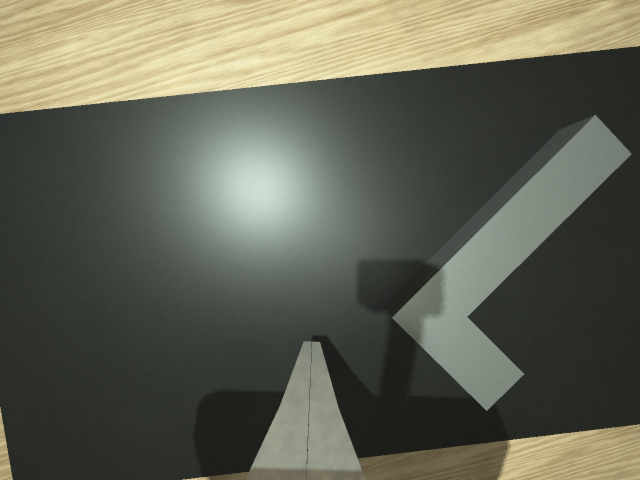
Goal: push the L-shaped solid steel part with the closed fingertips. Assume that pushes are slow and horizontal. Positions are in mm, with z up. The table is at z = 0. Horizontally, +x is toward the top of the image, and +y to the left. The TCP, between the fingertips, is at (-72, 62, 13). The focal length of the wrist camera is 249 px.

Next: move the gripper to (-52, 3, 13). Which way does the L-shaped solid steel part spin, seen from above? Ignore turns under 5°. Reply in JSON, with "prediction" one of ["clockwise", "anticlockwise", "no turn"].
{"prediction": "no turn"}
